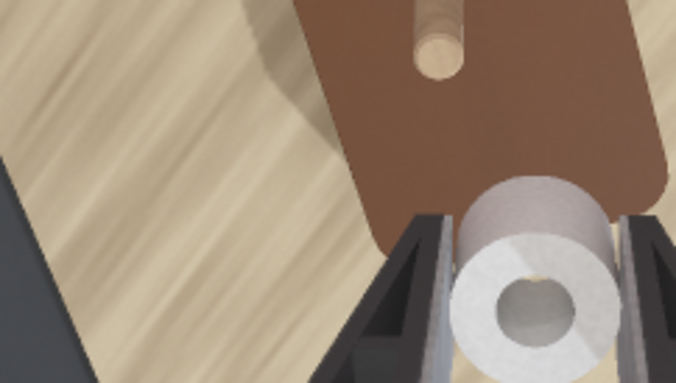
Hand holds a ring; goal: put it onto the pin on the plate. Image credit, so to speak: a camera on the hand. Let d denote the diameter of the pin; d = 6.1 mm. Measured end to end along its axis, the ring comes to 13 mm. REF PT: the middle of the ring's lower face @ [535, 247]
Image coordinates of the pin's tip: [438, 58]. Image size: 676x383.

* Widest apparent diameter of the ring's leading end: 157 px
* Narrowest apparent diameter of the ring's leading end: 143 px
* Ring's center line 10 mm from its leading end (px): [535, 295]
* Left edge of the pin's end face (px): [417, 59]
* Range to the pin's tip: 18.0 cm
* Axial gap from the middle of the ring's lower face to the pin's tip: 3.22 cm
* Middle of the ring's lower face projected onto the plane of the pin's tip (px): [519, 98]

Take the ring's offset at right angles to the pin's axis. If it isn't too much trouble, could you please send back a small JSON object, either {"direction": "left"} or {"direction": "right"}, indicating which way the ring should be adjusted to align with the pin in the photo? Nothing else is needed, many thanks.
{"direction": "left"}

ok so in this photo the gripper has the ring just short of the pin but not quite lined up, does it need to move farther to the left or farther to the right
farther to the left

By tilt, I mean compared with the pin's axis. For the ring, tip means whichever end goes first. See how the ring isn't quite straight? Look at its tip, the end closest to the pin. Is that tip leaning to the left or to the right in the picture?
Right

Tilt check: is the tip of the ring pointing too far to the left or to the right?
right

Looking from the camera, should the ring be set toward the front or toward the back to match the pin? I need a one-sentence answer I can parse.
It should be set toward the front.

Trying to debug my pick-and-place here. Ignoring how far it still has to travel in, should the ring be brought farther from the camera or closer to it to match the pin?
Closer

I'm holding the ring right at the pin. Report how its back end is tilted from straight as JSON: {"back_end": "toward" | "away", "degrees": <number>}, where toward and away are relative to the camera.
{"back_end": "toward", "degrees": 7}
